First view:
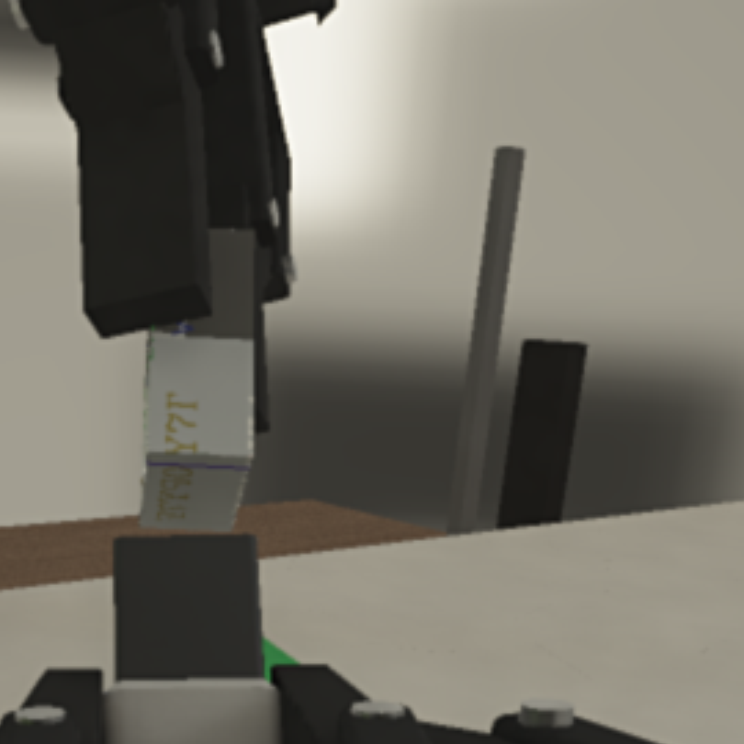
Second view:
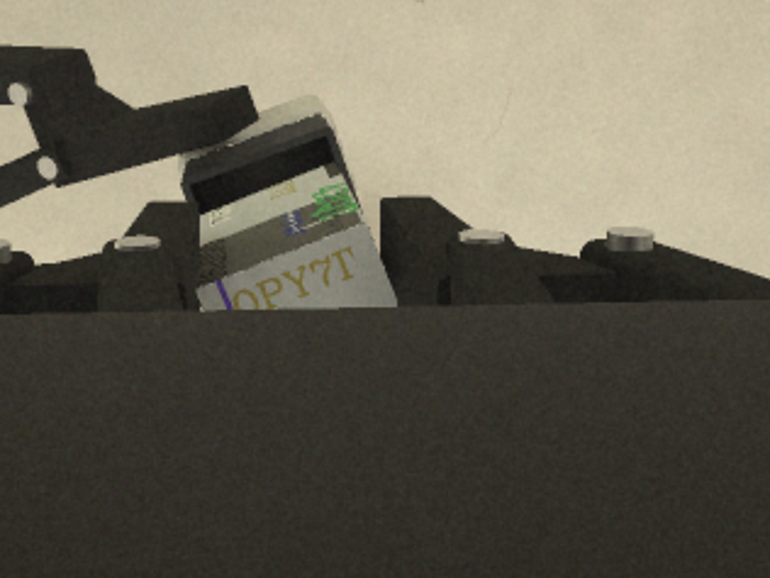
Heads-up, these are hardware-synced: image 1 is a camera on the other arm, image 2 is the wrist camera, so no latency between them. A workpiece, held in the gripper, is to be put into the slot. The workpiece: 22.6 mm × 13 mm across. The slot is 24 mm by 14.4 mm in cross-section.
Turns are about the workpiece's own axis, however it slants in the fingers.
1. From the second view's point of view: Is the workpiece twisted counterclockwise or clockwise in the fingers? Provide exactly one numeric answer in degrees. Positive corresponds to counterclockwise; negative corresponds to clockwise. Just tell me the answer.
21.2
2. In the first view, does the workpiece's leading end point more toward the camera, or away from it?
Toward
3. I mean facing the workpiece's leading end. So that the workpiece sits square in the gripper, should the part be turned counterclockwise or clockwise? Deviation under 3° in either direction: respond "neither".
Counterclockwise
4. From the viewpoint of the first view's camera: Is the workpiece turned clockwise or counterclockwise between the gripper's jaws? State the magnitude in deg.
21.2° clockwise
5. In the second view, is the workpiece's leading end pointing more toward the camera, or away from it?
Away
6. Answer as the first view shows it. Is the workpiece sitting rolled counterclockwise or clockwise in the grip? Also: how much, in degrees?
21.2° clockwise
